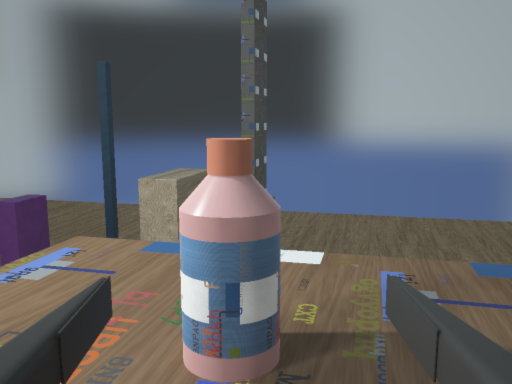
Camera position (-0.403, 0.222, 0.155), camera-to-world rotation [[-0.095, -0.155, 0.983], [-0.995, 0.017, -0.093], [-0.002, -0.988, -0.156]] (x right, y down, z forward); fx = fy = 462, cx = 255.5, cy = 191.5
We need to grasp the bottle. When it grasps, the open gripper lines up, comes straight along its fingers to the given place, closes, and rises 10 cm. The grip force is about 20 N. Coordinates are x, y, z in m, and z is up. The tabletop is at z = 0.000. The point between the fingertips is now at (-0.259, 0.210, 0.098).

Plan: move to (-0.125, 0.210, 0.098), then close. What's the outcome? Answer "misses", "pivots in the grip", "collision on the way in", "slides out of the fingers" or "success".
success
